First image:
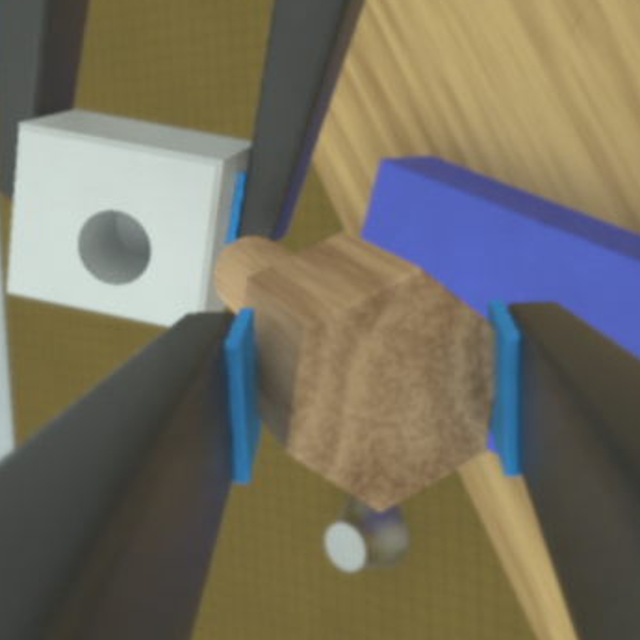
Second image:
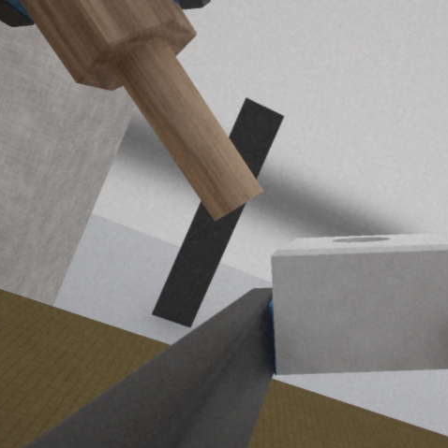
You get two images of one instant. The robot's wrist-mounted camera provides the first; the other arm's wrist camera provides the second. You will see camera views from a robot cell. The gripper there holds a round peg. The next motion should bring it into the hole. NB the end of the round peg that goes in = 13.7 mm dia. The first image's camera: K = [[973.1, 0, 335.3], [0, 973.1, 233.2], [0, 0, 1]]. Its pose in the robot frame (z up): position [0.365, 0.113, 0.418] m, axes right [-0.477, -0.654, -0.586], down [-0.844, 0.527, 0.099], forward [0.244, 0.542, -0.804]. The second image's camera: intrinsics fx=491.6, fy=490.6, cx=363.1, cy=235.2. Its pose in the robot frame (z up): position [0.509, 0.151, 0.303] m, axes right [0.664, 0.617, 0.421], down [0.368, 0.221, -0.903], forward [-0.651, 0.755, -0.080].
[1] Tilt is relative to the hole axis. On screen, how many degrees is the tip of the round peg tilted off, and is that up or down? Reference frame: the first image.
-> 2°, down

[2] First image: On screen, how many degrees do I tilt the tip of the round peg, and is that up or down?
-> 2°, up

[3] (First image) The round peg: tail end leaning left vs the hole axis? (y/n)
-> No

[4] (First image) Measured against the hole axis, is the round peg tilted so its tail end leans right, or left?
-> Right

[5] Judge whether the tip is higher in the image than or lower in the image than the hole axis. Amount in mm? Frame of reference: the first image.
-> Lower, 1.2 mm

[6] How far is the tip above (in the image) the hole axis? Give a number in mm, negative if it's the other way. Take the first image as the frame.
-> -1.2

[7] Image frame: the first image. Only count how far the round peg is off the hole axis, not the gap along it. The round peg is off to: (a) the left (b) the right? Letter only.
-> b

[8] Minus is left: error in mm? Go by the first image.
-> 29.5 mm

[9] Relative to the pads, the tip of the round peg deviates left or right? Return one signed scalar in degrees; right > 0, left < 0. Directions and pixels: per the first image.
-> -22
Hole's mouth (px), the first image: (114, 247)
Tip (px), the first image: (250, 273)
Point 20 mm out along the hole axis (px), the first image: (69, 275)
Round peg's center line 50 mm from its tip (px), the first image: (353, 355)
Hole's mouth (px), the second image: (361, 239)
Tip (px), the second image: (239, 206)
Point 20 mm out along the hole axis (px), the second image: (358, 159)
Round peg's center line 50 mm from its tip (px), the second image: (115, 19)
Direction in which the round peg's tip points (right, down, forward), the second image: [0.52, 0.84, 0.17]
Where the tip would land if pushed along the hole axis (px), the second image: (241, 245)
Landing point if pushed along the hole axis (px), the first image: (263, 260)

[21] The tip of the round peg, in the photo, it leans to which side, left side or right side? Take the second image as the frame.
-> right

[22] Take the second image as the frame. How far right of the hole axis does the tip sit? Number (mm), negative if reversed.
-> -29.5

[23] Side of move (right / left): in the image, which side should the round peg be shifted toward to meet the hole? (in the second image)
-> Right
